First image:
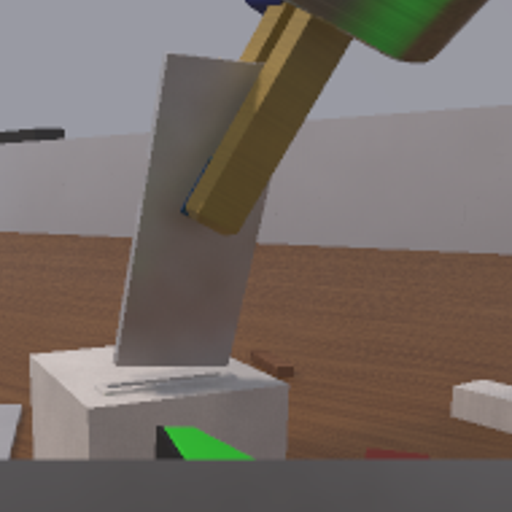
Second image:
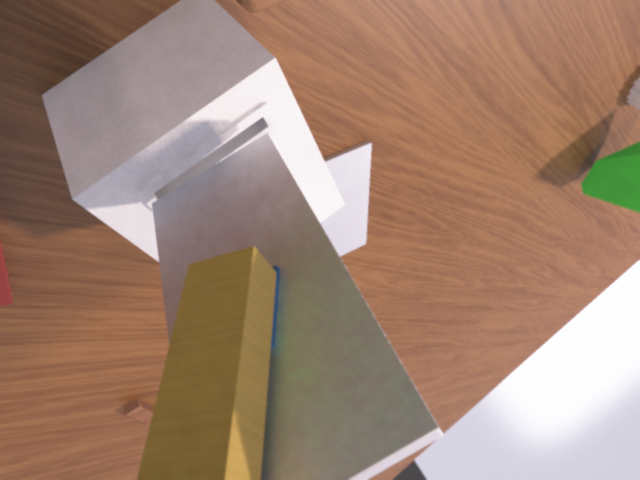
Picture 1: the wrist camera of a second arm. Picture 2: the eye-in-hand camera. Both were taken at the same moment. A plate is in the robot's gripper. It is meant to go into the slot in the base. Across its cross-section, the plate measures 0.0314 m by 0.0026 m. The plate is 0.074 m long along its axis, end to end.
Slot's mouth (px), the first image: (165, 380)
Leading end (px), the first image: (170, 364)
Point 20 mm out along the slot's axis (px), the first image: (165, 304)
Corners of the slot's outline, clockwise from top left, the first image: (105, 385), (219, 372), (225, 375), (109, 388)
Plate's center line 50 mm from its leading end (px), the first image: (209, 168)
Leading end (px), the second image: (212, 171)
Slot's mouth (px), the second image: (211, 160)
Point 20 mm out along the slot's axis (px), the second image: (244, 211)
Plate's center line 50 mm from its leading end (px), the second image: (267, 338)
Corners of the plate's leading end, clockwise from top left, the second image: (151, 202), (267, 132), (272, 140), (159, 210)
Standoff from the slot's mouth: 4 mm
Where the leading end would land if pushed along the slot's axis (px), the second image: (206, 161)
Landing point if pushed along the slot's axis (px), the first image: (170, 380)
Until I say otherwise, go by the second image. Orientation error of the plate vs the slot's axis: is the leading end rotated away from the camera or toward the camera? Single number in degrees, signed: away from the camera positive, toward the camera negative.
10
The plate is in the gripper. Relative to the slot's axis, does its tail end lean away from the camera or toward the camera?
Toward
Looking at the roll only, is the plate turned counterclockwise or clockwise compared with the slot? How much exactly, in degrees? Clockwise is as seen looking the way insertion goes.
0 degrees
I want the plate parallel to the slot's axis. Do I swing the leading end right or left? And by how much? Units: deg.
Left, 7 degrees
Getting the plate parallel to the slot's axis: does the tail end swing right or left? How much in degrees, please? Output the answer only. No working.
Right, 7 degrees
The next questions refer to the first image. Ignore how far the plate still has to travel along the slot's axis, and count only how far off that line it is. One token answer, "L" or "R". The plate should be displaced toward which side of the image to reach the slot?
L
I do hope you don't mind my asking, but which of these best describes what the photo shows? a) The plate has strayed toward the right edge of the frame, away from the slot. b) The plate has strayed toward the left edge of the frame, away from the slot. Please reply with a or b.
a
